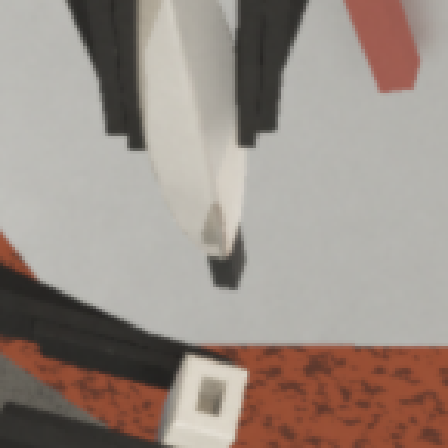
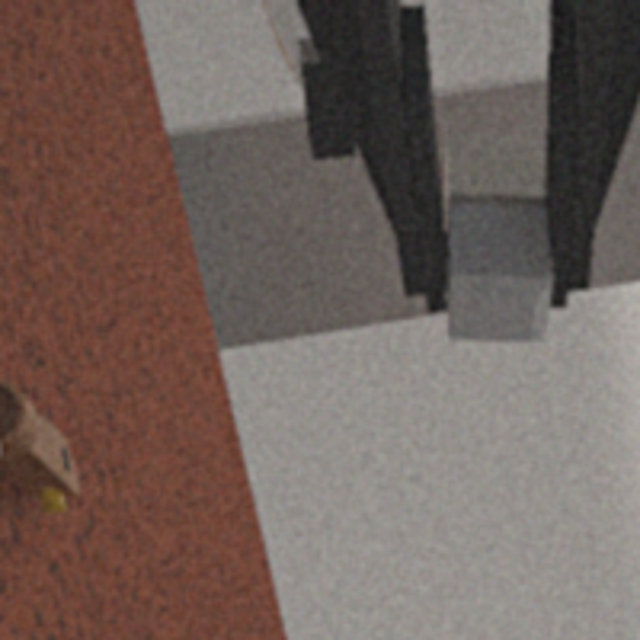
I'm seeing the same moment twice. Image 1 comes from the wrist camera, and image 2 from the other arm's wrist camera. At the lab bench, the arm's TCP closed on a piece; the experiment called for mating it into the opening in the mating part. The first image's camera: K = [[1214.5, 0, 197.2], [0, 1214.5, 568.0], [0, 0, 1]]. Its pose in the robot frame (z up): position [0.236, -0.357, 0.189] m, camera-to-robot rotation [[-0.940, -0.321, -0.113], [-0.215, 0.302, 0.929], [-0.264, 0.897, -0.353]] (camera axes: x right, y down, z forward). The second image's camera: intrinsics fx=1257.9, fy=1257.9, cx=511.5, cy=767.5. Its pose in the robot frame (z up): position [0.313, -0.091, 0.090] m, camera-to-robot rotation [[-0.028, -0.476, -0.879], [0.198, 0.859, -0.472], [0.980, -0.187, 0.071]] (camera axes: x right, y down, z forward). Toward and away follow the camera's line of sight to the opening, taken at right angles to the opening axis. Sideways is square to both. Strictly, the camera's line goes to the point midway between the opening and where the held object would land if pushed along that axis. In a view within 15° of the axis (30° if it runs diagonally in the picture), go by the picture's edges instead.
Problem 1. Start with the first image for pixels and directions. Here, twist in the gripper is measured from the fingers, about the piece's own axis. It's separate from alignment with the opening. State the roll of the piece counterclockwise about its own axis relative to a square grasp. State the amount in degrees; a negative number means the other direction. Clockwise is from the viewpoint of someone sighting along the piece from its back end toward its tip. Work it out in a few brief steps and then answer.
Across its tip, its midline runs from (219, 272) to (242, 276)
Square in the fingers, that would run from (218, 275) to (242, 273)
So it's rolled about 17° clockwise
=> -17
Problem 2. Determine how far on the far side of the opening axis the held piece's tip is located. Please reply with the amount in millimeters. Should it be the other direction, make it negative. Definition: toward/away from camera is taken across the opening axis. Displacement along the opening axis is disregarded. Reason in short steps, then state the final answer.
The first image: tip at (230, 274), opening at (211, 396)
The second image: tip at (333, 149), opening at (490, 167)
Let g be the gap along the axis, d the offset away from the first image's camera, and s the offset to the right in the first image
s ≈ -5.5 mm
In the first image it looks 15.3 mm out along the axis: 0.35 g + 0.94 d + 0.04 s = 15.3
In the second image it looks 2.8 mm out along the axis: 0.59 g - 0.13 d - 0.8 s = 2.8
Solving: g = 0.9 mm, d = 16.2 mm
=> 16.2
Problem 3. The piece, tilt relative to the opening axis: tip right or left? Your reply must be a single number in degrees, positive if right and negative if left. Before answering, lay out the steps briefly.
Tip at (230, 274)
30 mm back along its center line: (197, 126)
If it were straight, that would be at (284, 166)
The difference has a component of 96.5 px left
At about 9.01 px/mm, that's 96.5 / 9.01 = 10.7 mm
Its back end leans asin(10.7 / 30) = 21° that way, so its tip points right
=> 21
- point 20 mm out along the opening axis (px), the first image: (242, 344)
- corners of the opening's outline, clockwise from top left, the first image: (202, 374), (227, 381), (219, 417), (194, 411)
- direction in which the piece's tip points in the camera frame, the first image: [0.15, 0.33, 0.93]
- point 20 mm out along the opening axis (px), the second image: (483, 56)
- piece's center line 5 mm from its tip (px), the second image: (328, 107)
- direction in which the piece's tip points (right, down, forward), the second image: [0.12, 0.98, -0.14]
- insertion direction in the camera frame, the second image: [0.05, 0.88, -0.48]
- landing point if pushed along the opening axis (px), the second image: (333, 154)
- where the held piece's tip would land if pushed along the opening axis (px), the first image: (229, 276)
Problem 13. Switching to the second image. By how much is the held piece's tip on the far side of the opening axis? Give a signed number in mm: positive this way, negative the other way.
-1.2
